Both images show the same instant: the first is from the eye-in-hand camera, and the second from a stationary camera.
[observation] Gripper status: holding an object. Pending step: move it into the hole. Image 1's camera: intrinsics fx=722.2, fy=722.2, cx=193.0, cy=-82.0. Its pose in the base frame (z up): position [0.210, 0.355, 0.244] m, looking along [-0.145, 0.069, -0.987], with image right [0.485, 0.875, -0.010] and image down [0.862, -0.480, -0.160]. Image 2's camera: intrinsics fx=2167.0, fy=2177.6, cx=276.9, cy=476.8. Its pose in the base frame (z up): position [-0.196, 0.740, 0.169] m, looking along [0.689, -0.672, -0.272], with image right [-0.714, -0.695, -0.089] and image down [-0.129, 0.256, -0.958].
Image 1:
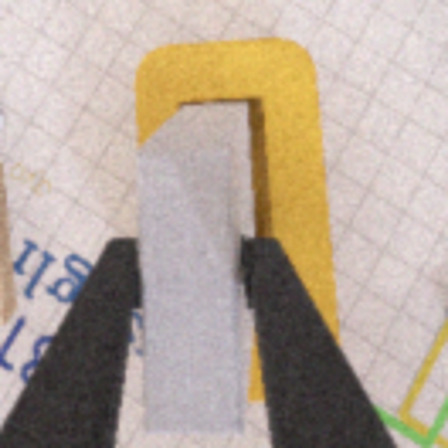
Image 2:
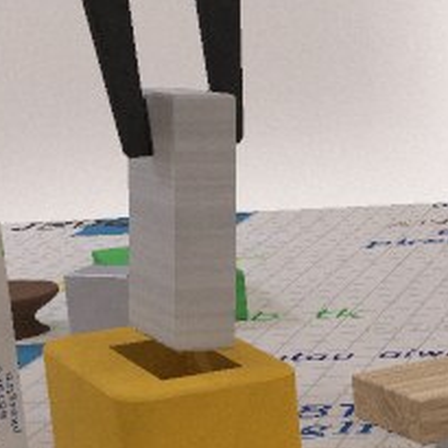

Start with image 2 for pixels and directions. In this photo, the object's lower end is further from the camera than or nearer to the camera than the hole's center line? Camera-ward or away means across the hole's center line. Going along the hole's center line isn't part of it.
Nearer
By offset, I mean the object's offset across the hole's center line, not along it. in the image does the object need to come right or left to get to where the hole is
left
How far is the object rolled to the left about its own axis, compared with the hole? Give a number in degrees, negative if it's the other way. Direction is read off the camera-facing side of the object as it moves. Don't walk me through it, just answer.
1
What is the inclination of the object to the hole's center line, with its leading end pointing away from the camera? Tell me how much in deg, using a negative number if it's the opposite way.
-3
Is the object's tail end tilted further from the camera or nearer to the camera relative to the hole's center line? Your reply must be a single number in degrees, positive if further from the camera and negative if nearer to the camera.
3
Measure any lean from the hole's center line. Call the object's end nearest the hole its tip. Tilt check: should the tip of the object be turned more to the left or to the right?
right
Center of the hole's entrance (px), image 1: (227, 198)
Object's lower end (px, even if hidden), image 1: (220, 193)
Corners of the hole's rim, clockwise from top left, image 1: (178, 101), (262, 96), (278, 300), (190, 305)
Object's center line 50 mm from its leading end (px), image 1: (199, 256)
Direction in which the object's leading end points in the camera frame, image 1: [0.12, 0.13, 0.98]
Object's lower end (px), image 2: (180, 339)
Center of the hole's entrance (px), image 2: (173, 356)
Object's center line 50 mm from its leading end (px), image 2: (180, 158)
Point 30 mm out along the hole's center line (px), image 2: (162, 251)
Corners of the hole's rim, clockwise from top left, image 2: (107, 346), (184, 334), (243, 366), (161, 380)
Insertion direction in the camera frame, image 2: [0.09, 0.96, 0.27]
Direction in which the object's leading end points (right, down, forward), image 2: [-0.01, 0.98, 0.21]
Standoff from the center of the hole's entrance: 5.2 mm
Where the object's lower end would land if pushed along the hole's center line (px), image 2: (182, 356)
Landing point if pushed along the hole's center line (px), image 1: (219, 189)
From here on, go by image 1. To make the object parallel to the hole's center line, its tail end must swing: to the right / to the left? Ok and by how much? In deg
Right, 6 degrees
